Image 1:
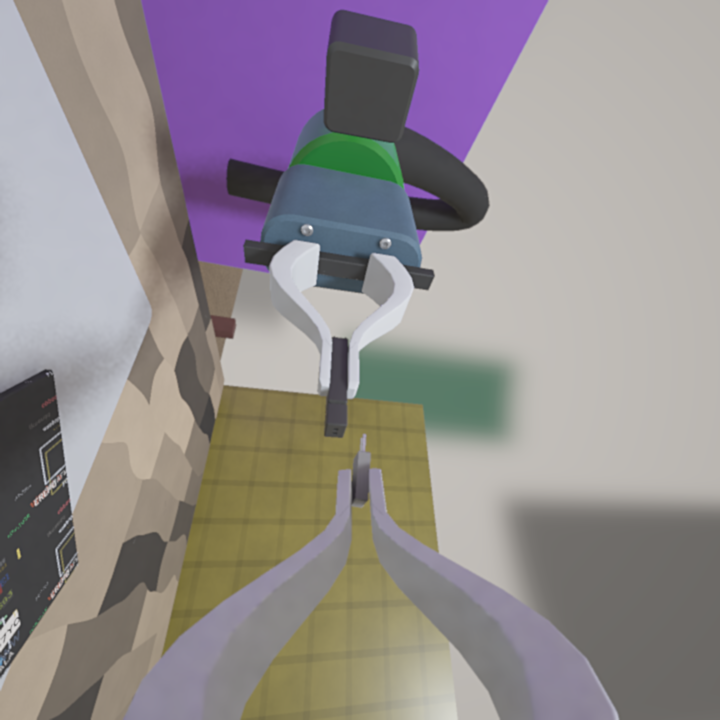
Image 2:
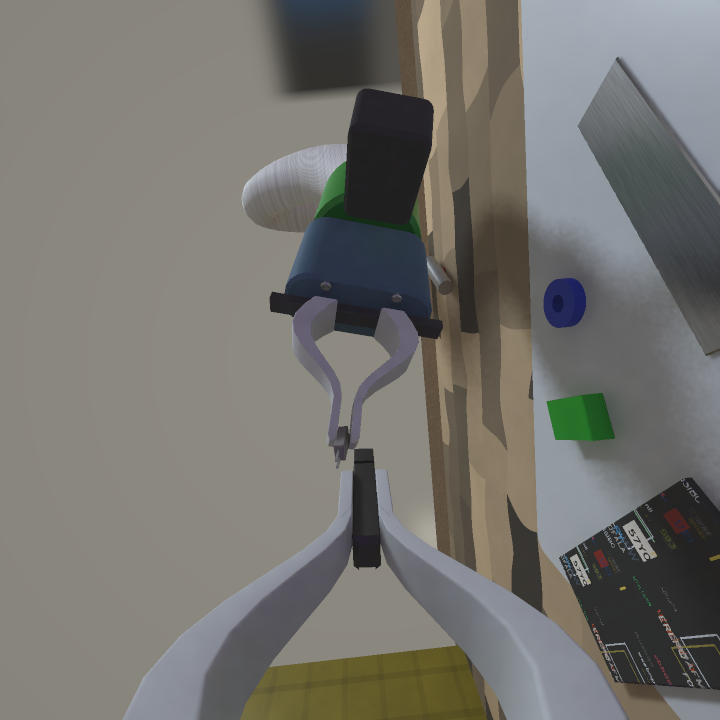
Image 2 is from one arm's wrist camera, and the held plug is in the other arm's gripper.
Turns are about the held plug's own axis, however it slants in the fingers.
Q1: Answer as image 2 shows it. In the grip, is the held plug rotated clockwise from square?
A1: No

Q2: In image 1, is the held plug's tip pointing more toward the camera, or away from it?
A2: Away
